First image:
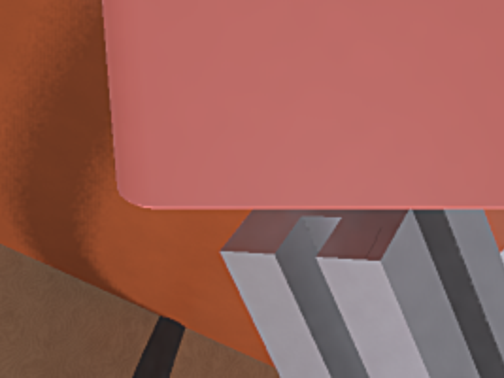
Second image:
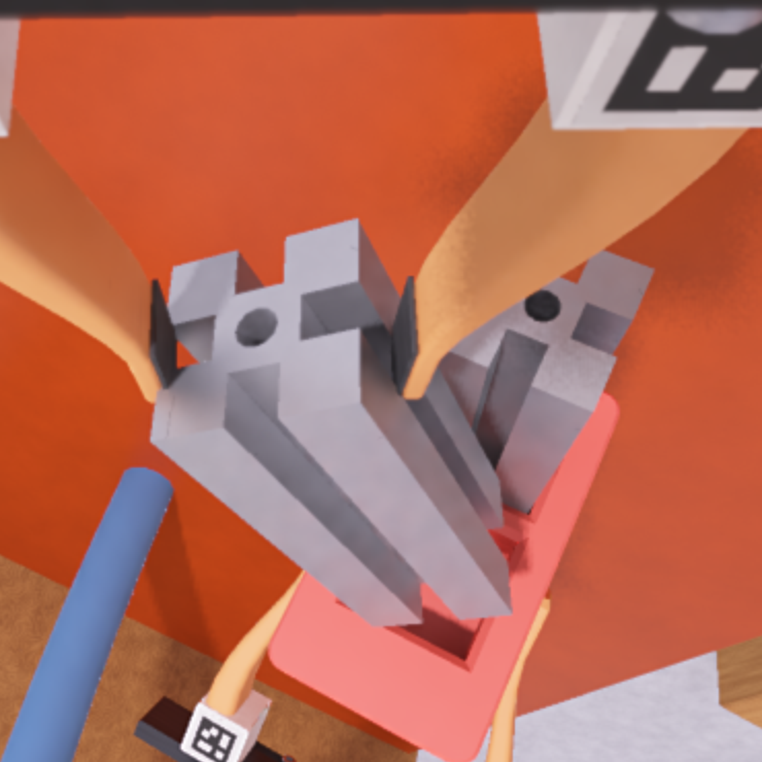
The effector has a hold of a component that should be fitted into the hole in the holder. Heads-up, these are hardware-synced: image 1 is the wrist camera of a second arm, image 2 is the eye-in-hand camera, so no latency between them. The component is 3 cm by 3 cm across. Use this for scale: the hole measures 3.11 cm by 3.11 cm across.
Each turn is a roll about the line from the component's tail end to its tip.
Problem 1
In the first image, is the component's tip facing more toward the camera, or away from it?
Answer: Toward
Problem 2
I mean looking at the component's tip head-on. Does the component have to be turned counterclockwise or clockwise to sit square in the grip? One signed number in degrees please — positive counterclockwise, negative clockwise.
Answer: -3
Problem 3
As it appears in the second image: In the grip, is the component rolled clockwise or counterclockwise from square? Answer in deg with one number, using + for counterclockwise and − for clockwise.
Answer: -3
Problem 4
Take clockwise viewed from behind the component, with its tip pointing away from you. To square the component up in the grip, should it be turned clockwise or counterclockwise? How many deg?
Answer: Counterclockwise, 3 degrees
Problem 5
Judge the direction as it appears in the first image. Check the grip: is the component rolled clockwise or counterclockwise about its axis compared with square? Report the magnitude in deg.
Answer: Counterclockwise, 3 degrees
